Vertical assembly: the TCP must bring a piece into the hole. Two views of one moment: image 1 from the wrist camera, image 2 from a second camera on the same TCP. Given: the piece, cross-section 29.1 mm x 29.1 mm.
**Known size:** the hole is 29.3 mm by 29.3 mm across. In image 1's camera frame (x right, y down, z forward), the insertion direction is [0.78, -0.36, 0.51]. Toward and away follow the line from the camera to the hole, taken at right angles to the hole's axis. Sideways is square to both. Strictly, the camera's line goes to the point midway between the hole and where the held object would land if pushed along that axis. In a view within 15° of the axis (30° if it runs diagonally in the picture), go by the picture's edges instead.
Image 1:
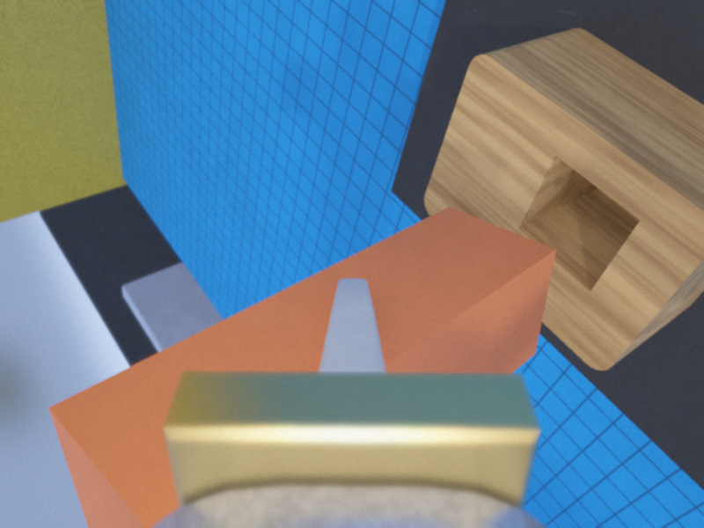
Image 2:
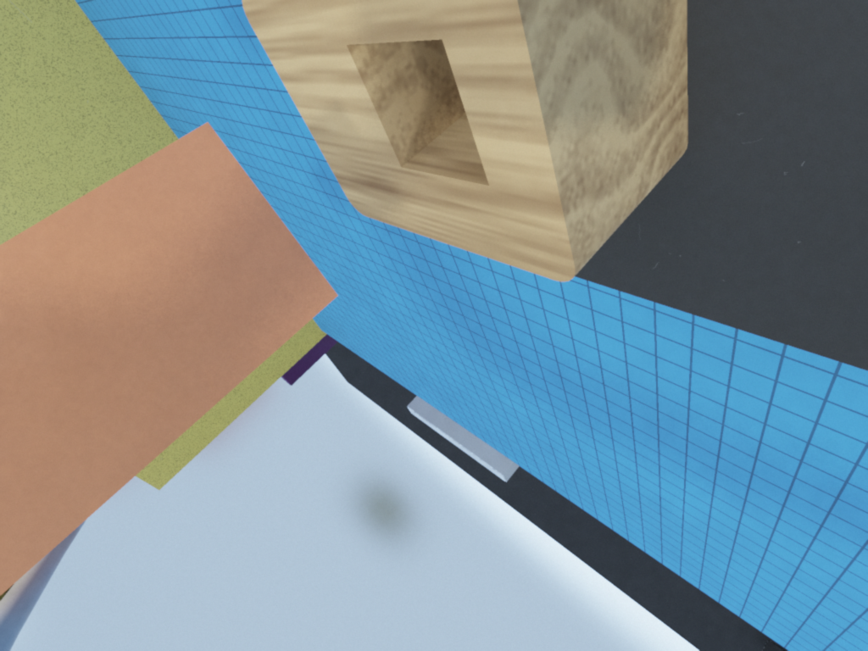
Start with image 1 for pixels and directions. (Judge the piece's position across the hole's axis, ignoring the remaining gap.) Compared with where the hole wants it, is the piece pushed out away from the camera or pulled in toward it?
Pulled in
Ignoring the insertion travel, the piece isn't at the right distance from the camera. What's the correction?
Move it farther from the camera.
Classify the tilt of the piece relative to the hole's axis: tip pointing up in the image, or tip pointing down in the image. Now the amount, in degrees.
up, 2.8°
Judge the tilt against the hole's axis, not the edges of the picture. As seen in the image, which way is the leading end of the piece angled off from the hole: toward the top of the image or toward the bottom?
top
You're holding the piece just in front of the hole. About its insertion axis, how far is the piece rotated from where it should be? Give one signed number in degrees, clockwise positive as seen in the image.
-18.3°
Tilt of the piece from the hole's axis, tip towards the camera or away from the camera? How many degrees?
away, 5.9°
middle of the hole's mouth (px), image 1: (573, 225)
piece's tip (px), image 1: (492, 279)
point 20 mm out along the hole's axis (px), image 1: (529, 249)
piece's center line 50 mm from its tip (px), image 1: (344, 376)
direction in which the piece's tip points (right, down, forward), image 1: [0.71, -0.36, 0.60]
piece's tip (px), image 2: (248, 227)
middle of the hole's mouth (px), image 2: (417, 115)
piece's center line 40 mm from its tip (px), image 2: (11, 400)
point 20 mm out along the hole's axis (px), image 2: (348, 171)
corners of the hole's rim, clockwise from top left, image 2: (346, 44), (442, 39), (489, 185), (401, 167)
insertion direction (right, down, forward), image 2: [0.66, -0.68, 0.32]
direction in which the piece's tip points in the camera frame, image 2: [0.63, -0.65, 0.42]
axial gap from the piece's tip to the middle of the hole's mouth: 43.3 mm
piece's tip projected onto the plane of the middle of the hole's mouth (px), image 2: (423, 88)
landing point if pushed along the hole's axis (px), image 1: (596, 221)
